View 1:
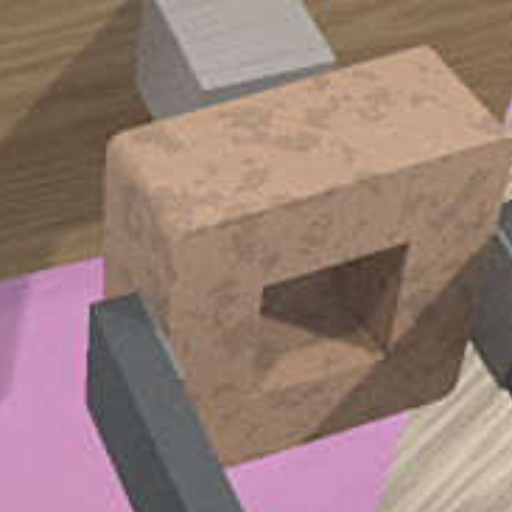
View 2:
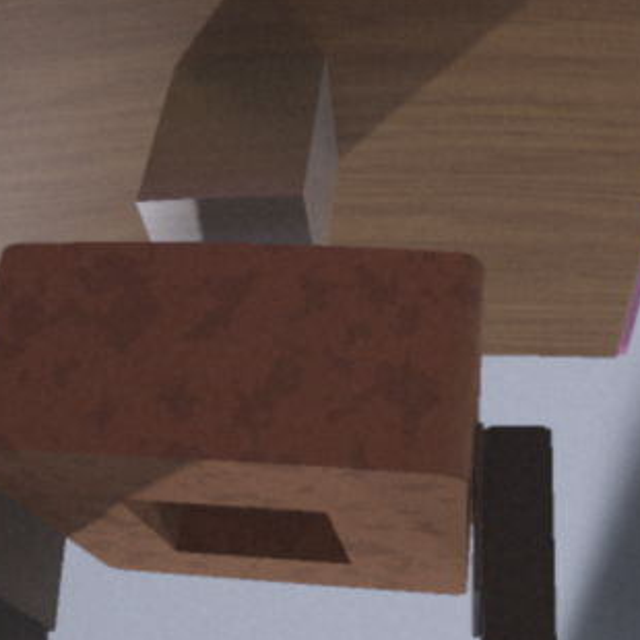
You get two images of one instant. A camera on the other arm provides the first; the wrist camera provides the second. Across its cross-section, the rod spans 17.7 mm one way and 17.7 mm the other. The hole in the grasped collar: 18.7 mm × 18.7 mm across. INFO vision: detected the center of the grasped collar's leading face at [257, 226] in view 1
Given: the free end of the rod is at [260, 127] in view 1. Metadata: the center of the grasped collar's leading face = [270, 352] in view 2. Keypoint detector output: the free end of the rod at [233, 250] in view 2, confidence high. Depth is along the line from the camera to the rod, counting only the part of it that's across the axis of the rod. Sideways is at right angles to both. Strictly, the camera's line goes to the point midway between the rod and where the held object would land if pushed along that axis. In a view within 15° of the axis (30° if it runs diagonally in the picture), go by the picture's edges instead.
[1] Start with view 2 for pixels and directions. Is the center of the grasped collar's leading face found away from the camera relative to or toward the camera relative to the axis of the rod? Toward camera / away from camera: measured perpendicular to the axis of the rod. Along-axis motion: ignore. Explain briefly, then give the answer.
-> View 2: leading end at [270, 352], rod at [233, 250]
View 1: leading end at [257, 226], rod at [260, 127]
Let g be the gap along the axis, d the offset away from view 2's camera, and s the offset to the right in view 2
s ≈ 5.4 mm
In view 2 it looks 9.4 mm out along the axis: 0.8 g + 0.6 d - 0.02 s = 9.4
In view 1 it looks 10.3 mm out along the axis: 0.78 g - 0.47 d - 0.42 s = 10.3
Solving: g = 14.2 mm, d = -3.1 mm
Answer: Toward

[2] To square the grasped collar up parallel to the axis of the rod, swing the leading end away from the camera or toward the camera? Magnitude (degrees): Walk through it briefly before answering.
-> If it were straight, the grasped collar would be seen about 58° from end-on
It's seen about 66° from end-on
Its rear end leans 66 - 58 = 8° away from the camera, so its leading end points toward the camera
Answer: Away, 8 degrees

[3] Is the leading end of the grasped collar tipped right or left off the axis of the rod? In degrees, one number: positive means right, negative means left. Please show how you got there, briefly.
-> Leading end at [270, 352]
10 mm back along its center line: [254, 447]
If it were straight, that would be at [259, 442]
The difference has a component of 3.6 px left
At about 10.4 px/mm, that's 3.6 / 10.4 = 0.3 mm
Its rear end leans asin(0.3 / 10) = 2° that way, so its leading end points right
Answer: 2

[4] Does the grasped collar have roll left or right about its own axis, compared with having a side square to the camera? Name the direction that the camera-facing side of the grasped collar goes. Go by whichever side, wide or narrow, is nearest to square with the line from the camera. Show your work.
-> Across its leading end, its midline runs from [76, 346] to [481, 364]
Square to the camera, that would run from [64, 323] to [474, 386]
So it's rolled about 15° left
Answer: Left

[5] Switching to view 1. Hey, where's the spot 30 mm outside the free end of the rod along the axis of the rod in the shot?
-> [354, 299]

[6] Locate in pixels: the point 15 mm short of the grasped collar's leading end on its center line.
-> [313, 303]

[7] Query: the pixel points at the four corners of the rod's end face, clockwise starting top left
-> [203, 90], [336, 60], [313, 162], [189, 192]

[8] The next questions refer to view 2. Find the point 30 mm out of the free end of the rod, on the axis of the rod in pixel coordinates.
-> [195, 504]

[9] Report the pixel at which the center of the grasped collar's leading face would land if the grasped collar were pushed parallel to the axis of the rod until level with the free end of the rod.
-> [285, 239]

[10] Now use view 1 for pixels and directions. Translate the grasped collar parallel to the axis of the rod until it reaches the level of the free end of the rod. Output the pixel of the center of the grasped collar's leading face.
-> [215, 147]
